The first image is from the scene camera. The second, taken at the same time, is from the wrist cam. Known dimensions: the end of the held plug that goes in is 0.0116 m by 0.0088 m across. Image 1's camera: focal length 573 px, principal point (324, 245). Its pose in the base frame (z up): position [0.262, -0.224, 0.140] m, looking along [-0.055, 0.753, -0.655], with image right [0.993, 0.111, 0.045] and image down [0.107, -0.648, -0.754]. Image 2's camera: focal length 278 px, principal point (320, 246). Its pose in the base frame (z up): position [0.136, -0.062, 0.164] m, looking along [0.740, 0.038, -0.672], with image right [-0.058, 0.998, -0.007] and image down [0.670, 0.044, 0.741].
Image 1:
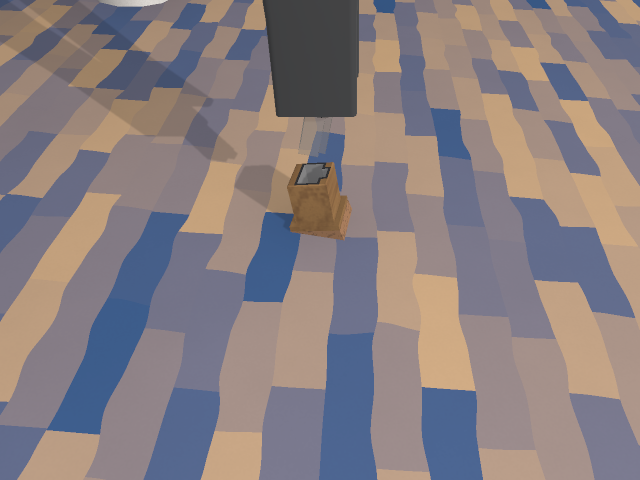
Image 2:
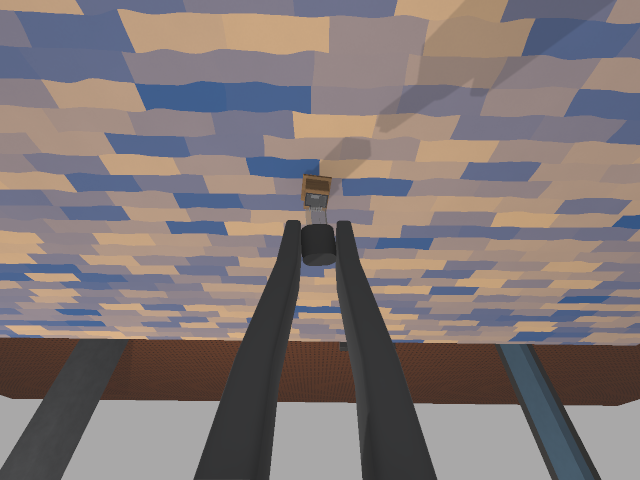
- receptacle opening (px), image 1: (310, 173)
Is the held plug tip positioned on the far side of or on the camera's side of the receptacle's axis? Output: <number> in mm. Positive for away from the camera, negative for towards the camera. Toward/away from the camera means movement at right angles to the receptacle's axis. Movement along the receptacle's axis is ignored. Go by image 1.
-0.9
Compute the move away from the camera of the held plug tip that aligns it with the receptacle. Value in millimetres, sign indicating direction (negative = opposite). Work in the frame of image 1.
0.9
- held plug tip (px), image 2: (315, 210)
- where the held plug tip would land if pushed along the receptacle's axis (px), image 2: (315, 202)
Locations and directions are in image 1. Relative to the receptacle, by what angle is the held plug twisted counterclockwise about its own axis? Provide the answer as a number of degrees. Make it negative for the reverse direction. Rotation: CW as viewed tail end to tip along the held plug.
7
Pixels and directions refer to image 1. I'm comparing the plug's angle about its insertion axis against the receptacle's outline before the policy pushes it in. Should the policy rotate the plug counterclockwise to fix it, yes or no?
No.
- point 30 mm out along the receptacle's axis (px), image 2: (316, 225)
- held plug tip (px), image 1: (309, 147)
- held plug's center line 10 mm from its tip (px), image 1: (314, 120)
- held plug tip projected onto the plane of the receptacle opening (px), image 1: (315, 174)
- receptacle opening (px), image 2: (316, 200)
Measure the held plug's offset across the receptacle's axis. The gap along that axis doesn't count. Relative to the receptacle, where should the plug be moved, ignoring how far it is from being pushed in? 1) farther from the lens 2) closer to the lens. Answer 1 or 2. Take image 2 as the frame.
2
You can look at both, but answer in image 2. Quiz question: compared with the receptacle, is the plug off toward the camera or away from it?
Away from it
